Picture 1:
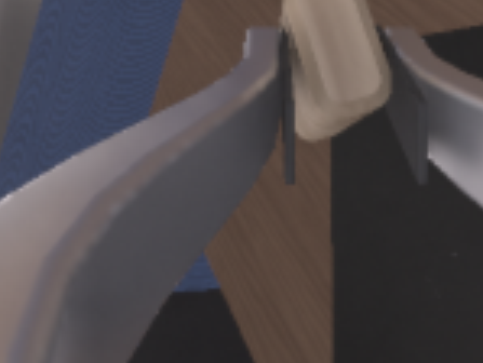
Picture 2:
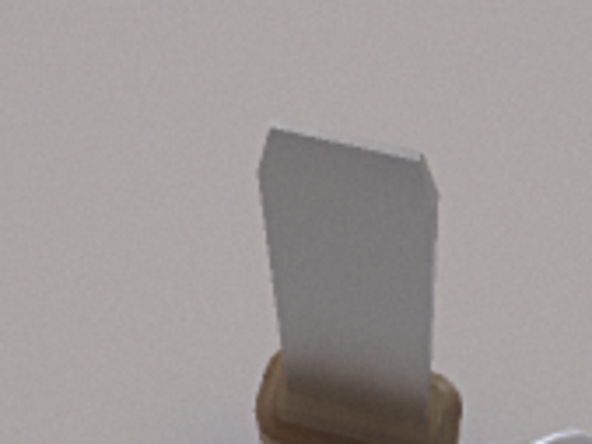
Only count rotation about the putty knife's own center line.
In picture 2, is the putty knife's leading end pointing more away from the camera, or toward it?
Toward
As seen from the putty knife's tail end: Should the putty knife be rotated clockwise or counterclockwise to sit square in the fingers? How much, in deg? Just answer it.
17° clockwise
